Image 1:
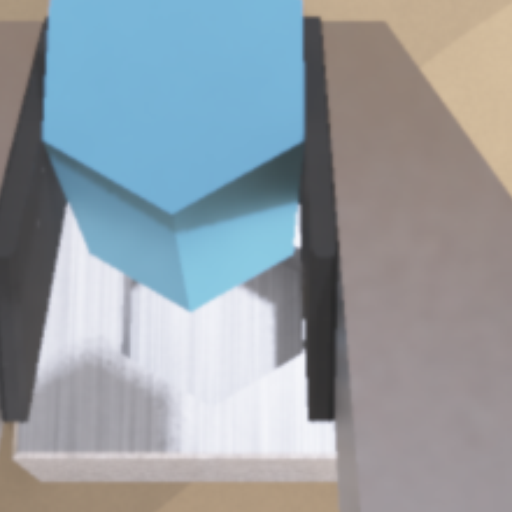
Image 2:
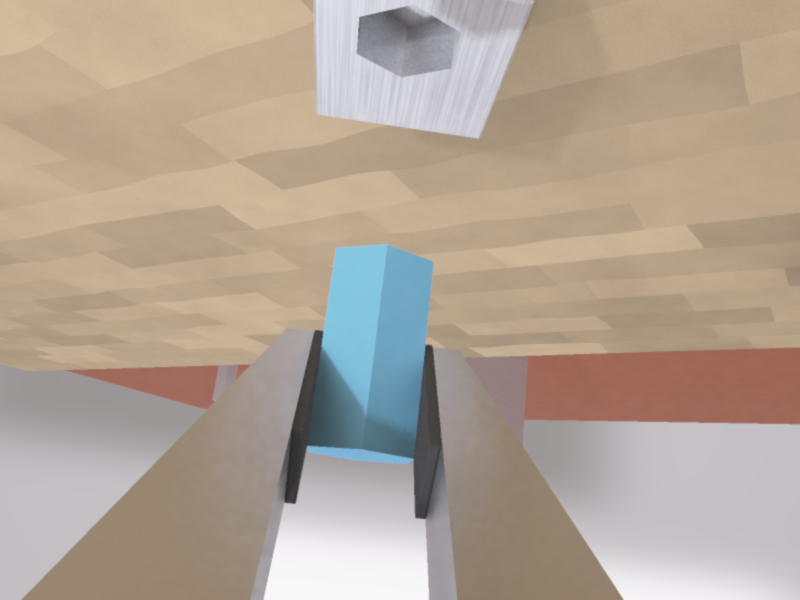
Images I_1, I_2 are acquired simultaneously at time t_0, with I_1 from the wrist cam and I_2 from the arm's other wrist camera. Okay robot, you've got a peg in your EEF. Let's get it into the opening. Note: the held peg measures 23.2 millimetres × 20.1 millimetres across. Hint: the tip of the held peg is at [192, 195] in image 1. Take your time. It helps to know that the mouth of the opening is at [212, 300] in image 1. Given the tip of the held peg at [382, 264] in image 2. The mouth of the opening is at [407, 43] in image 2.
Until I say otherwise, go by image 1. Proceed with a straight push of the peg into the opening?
Yes. It's lined up and straight, so slide it straight in.
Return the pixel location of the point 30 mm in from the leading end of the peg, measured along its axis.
[179, 105]
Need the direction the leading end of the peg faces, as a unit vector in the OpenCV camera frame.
[0.00, 0.39, 0.92]
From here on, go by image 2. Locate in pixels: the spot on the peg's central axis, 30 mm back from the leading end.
[365, 405]
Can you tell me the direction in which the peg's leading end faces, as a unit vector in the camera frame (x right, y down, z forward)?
[0.11, -0.95, 0.30]
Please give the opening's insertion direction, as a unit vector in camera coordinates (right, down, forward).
[0.11, -0.95, 0.31]
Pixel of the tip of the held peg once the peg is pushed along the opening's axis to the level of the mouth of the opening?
[410, 43]
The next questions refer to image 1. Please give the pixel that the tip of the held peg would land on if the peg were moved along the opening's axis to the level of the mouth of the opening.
[207, 301]
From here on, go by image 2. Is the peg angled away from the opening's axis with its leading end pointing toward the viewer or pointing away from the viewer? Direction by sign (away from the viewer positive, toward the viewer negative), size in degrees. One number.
0
